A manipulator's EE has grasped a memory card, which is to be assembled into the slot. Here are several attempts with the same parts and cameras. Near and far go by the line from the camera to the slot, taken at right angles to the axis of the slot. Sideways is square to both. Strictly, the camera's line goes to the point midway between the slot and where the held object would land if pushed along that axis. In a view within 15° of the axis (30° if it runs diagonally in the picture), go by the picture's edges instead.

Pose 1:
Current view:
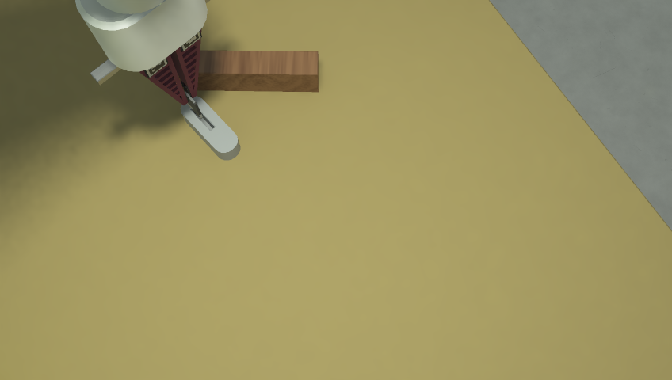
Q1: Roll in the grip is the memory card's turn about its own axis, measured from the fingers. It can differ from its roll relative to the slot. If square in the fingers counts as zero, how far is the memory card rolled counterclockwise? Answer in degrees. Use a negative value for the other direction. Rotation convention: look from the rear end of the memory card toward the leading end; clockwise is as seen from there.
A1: 0.0
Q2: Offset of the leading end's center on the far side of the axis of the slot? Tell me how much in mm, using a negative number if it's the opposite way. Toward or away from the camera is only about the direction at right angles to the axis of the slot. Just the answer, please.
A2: 8.2
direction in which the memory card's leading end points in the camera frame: [-0.03, 0.26, 0.97]

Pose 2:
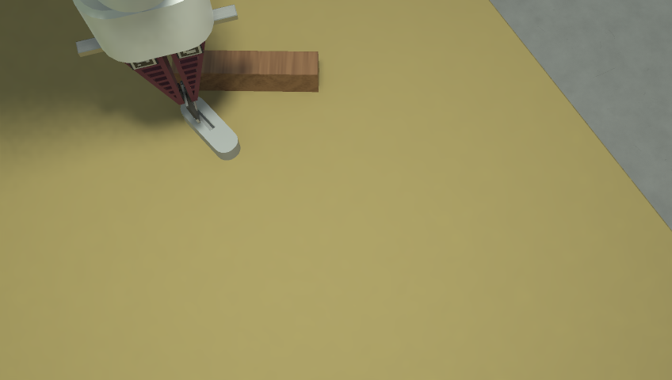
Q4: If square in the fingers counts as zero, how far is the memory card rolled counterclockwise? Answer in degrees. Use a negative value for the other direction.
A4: 0.1
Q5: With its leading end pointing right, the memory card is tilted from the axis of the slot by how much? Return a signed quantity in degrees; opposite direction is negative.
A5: 6.6
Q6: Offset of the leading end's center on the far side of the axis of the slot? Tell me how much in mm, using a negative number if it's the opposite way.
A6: -0.6
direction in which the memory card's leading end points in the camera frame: [0.11, 0.29, 0.95]

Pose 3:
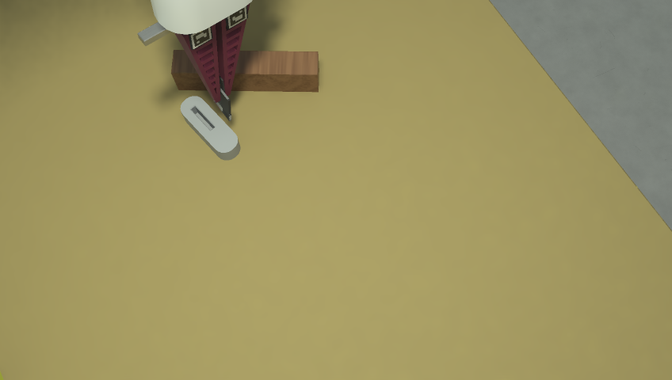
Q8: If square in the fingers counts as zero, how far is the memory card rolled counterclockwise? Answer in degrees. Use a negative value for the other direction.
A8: -1.6
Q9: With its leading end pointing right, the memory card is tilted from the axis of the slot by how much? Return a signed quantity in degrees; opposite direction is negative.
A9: -7.6
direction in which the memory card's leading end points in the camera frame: [-0.10, 0.42, 0.90]

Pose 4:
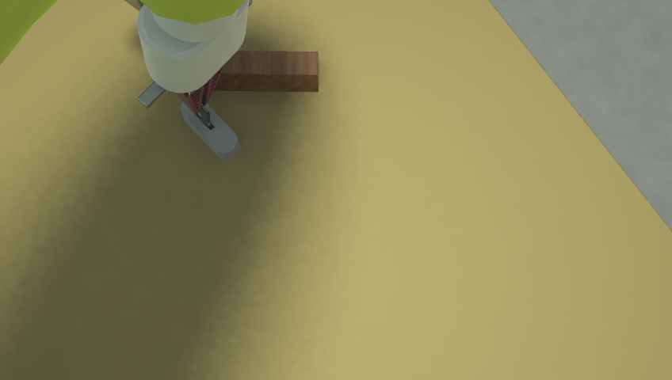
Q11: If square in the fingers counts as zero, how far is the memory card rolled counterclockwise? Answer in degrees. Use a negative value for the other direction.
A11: -12.6
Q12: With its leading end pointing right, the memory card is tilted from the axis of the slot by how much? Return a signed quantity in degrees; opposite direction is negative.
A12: -6.1
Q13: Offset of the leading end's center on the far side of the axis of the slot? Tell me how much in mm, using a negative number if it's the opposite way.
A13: 2.0
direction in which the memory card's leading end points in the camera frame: [-0.17, 0.21, 0.96]

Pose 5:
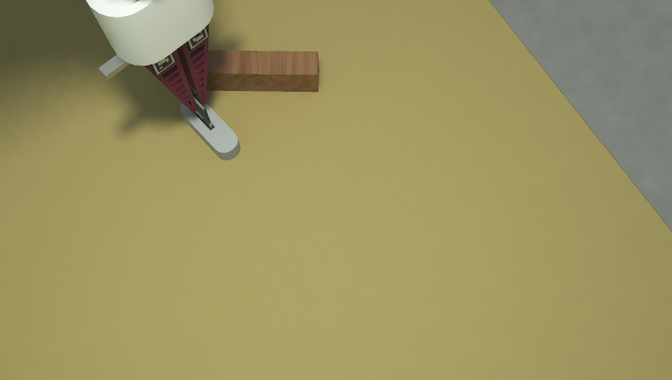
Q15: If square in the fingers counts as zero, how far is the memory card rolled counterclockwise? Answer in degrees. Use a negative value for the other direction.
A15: 0.0
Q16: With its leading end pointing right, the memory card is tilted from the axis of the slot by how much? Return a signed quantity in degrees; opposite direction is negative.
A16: 0.0
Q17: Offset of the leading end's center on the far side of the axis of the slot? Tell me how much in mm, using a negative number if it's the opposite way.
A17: 0.0
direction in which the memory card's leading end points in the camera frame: [0.01, 0.34, 0.94]

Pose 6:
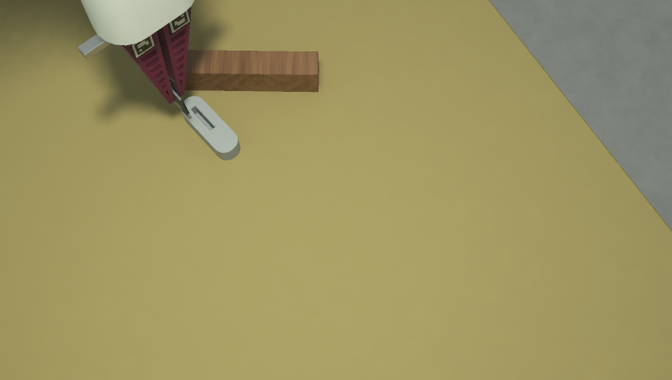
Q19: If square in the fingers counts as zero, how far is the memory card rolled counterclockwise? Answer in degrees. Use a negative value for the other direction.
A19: -0.1
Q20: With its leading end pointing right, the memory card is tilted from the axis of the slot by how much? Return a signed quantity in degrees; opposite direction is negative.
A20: 1.6
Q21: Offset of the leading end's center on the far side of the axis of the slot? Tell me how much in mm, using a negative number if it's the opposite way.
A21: 11.7
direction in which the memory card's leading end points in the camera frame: [0.03, 0.34, 0.94]

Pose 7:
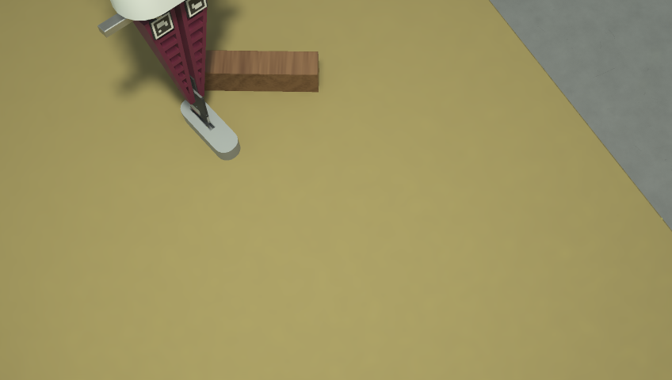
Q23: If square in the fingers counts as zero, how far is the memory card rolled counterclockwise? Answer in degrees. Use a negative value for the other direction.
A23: 0.0
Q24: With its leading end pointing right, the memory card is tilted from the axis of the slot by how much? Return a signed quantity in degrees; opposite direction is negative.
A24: -4.1
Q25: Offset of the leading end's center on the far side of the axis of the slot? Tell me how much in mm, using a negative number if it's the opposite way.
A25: 2.2
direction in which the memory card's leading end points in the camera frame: [0.01, 0.52, 0.85]

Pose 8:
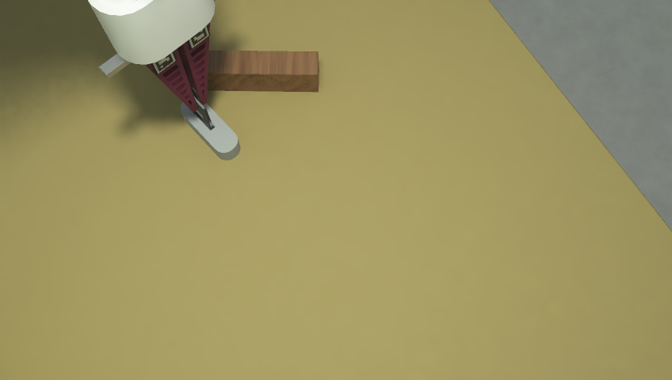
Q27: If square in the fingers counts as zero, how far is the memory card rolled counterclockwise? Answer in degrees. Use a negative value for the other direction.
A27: 0.0
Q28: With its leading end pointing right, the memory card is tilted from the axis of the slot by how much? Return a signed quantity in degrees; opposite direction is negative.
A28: 0.3
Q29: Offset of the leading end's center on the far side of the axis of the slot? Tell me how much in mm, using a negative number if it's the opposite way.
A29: -0.6
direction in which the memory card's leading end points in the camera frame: [0.01, 0.34, 0.94]
